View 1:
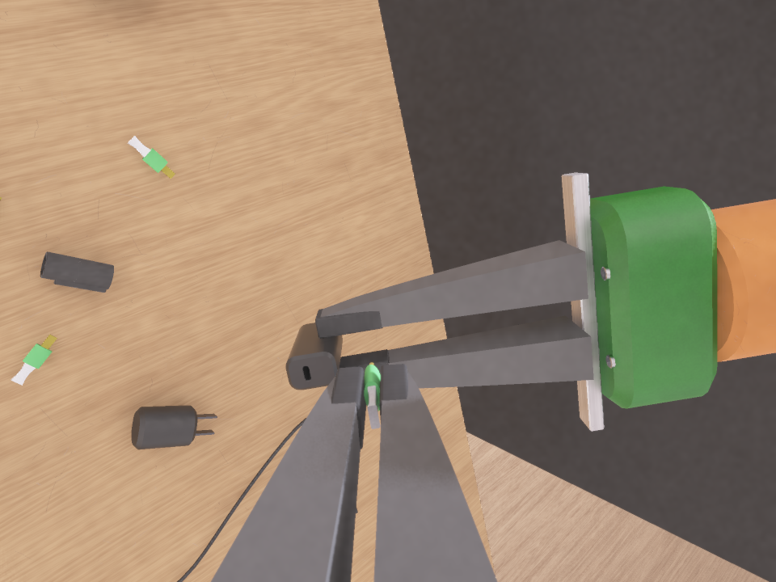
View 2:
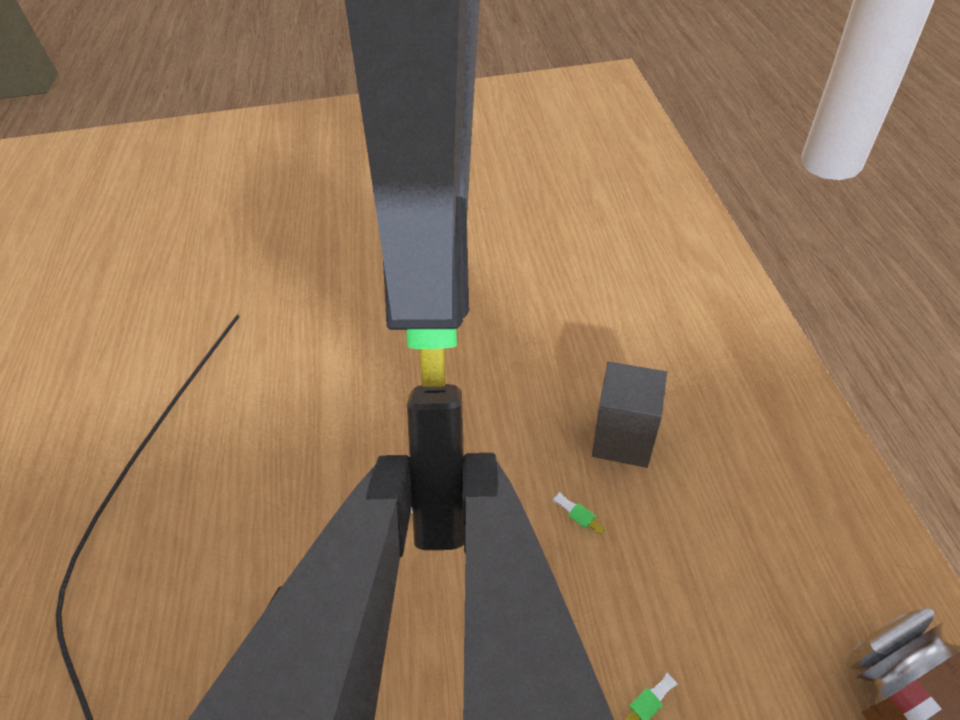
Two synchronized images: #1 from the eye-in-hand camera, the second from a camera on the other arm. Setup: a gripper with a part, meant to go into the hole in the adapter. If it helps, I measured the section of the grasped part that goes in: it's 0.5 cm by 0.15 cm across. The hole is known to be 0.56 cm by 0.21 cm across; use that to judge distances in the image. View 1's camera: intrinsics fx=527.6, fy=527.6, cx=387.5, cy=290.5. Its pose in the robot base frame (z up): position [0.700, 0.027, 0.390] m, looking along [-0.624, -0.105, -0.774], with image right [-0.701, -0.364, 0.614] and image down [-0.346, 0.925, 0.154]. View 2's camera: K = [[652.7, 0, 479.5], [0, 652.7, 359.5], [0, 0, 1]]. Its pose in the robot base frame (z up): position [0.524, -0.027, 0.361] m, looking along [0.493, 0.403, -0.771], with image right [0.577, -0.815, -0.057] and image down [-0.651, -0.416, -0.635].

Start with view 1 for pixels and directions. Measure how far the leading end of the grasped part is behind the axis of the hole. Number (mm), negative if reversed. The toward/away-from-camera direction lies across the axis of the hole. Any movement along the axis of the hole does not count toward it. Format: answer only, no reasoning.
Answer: -8
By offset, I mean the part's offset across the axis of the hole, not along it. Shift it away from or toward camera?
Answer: Away
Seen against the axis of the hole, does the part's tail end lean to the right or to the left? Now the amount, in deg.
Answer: 0 degrees
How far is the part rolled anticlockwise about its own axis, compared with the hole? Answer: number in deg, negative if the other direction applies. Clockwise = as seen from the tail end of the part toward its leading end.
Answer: 0
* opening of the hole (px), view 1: (306, 373)
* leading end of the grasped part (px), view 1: (372, 368)
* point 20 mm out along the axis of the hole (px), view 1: (299, 398)
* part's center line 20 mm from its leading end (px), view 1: (373, 394)
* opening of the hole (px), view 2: (434, 391)
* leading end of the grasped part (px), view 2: (433, 385)
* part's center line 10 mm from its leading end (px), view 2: (431, 339)
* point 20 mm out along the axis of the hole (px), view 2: (431, 312)
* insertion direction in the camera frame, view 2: [0.02, 0.97, 0.25]
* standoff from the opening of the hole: 9 mm
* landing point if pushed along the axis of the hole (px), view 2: (435, 424)
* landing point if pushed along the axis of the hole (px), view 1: (372, 359)
